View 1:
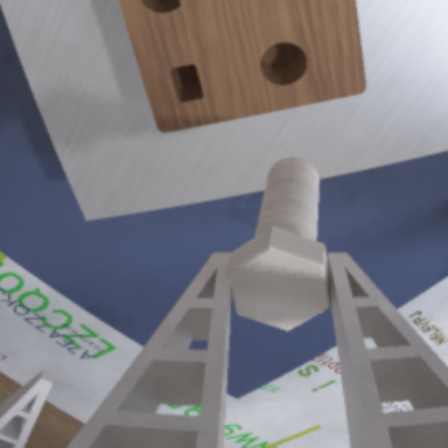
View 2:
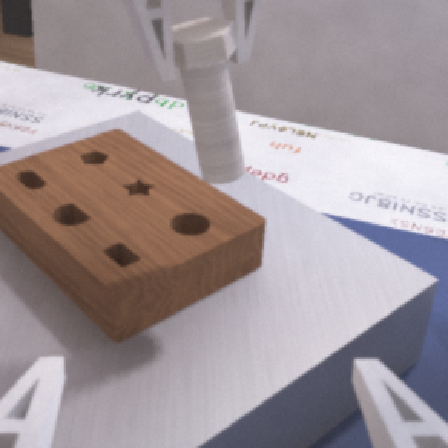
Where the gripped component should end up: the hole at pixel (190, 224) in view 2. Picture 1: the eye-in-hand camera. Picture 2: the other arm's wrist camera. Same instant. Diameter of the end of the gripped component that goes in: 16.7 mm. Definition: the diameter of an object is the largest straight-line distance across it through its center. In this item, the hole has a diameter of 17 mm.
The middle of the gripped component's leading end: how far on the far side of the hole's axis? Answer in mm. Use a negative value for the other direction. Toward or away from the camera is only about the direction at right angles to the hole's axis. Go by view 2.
-20.3

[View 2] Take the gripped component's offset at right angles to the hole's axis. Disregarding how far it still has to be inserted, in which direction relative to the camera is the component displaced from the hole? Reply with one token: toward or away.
toward

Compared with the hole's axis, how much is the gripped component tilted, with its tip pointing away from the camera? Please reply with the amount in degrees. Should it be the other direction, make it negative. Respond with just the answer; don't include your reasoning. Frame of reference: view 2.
-1

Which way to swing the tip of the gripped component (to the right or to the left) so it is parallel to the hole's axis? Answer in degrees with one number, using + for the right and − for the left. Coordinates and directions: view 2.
-13

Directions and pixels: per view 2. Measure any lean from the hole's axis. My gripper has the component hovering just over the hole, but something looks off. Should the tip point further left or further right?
Further left.
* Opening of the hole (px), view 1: [283, 64]
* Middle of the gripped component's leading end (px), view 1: [293, 180]
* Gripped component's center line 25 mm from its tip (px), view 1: [287, 222]
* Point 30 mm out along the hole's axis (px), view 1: [294, 104]
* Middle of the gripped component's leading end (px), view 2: [223, 172]
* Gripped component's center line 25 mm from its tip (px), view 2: [212, 112]
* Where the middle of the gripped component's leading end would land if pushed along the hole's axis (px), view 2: [218, 254]
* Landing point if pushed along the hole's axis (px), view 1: [281, 121]

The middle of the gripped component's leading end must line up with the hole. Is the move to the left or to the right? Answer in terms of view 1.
Right

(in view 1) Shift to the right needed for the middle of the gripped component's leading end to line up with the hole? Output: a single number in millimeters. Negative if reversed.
5.6

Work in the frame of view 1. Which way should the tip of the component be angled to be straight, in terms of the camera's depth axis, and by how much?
Toward the camera, 9°
